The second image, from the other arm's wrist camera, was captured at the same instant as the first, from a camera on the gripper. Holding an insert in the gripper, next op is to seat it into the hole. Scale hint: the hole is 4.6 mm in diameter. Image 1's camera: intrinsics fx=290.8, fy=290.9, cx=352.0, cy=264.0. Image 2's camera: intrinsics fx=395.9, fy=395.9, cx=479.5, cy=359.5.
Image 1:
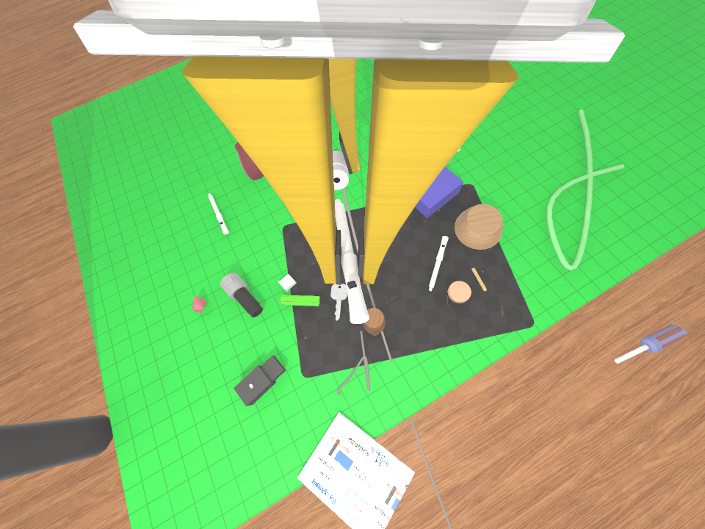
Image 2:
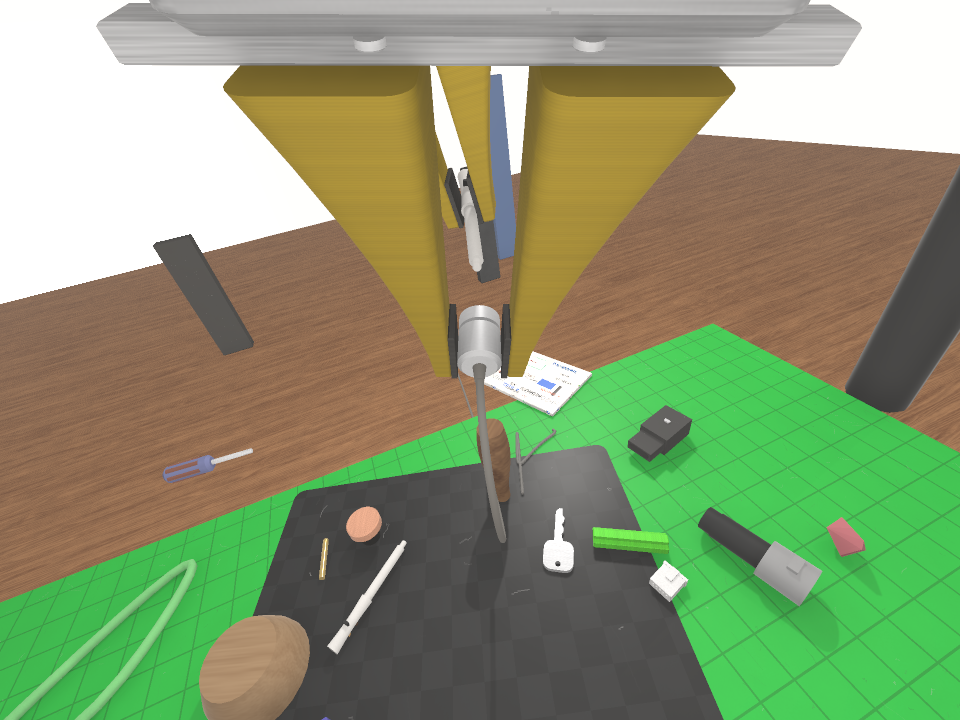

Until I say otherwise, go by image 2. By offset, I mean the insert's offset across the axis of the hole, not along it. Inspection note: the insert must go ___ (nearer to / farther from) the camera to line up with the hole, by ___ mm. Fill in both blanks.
Farther from, 4.5 mm

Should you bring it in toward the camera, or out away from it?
Out away from it

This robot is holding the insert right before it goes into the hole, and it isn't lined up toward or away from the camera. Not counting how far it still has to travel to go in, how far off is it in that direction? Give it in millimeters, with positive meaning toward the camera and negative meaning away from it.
+4.5 mm

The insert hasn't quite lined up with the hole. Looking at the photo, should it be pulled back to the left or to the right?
It should be pulled back to the right.

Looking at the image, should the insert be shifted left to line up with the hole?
No

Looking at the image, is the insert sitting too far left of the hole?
Yes

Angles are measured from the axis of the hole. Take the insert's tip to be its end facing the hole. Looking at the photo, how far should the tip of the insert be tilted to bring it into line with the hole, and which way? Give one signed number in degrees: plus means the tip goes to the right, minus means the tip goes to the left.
-5°

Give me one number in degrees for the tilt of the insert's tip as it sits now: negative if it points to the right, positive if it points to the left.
-5°

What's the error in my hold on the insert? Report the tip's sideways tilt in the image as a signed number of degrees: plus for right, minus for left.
5°
